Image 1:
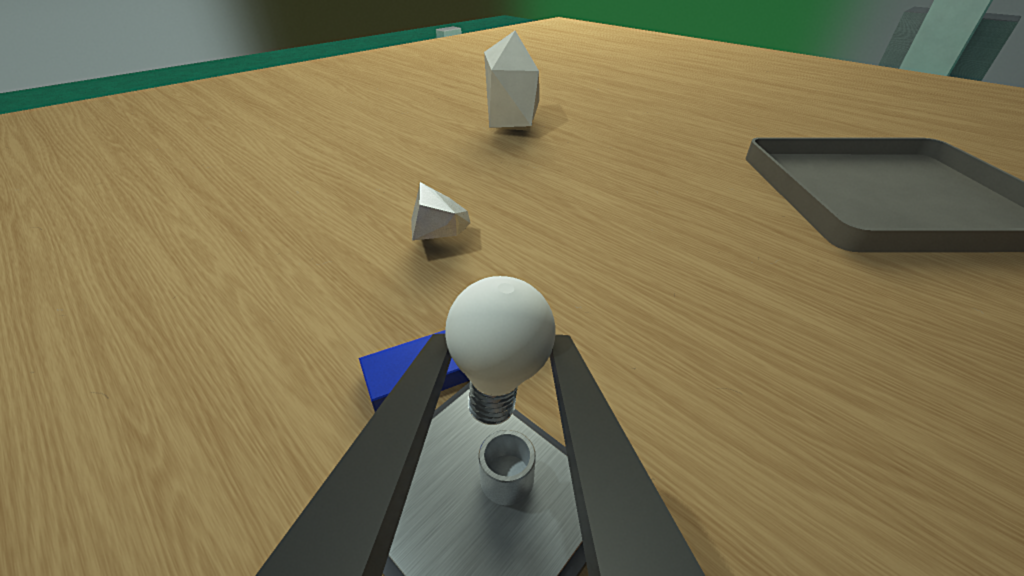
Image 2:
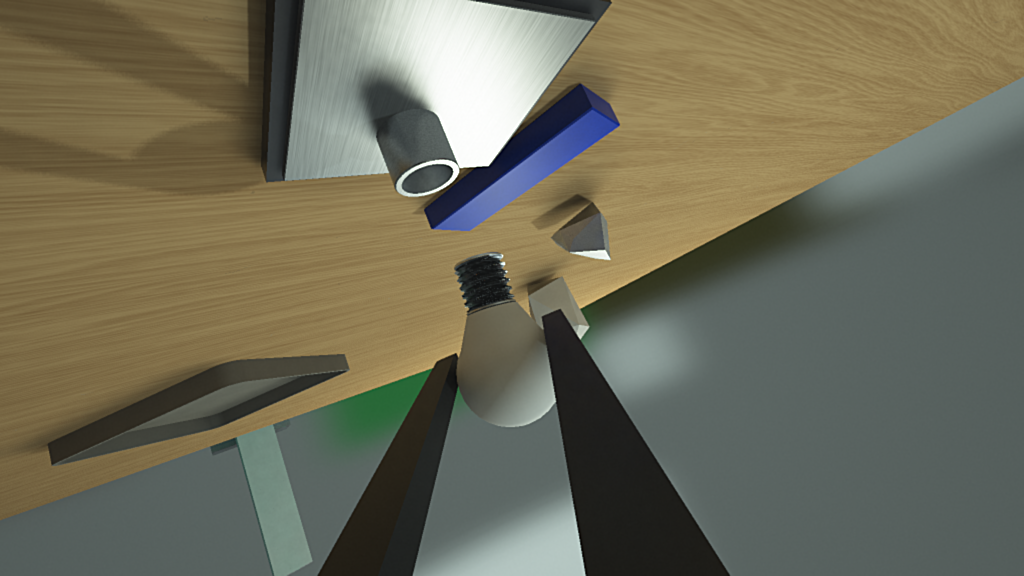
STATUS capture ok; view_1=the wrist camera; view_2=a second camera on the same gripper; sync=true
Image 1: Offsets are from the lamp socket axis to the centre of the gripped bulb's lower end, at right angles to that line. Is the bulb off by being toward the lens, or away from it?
Toward the lens, 0.8 mm.
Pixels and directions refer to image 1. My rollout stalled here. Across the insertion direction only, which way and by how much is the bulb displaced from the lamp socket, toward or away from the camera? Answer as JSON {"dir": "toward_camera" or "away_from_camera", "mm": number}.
{"dir": "toward_camera", "mm": 0.8}
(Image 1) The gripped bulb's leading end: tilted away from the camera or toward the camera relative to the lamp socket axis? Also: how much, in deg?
toward, 1.3°
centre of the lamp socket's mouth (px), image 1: [507, 454]
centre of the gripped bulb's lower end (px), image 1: [491, 406]
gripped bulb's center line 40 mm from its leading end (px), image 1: [504, 302]
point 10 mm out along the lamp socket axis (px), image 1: [507, 437]
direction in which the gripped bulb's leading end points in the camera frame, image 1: [-0.11, 0.79, 0.61]
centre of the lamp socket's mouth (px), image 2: [428, 179]
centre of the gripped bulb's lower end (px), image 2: [477, 260]
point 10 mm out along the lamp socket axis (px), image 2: [440, 210]
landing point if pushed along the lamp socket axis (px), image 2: [441, 170]
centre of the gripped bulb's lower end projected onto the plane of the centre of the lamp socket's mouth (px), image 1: [493, 456]
